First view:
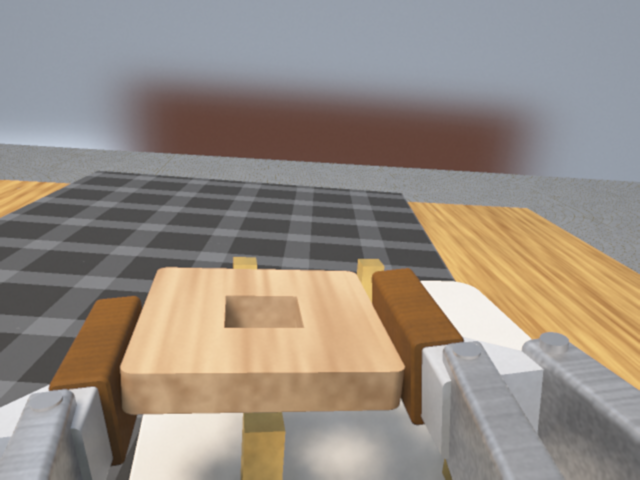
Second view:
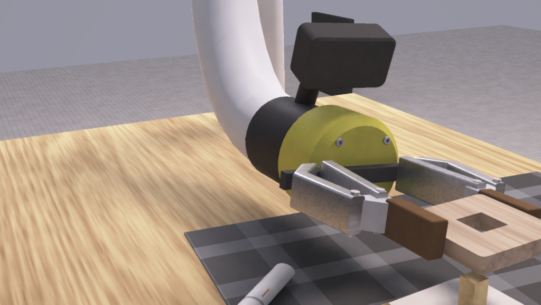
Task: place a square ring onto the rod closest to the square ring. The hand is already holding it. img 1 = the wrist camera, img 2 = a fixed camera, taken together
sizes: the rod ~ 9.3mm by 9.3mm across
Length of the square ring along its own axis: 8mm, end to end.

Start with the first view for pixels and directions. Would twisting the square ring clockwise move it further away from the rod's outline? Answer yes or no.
Yes
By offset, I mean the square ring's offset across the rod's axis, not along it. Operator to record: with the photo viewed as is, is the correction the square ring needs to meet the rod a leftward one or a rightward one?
Rightward
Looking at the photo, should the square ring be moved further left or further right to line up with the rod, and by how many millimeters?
Further right, 1 mm
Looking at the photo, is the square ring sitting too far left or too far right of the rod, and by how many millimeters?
Too far left, 1 mm
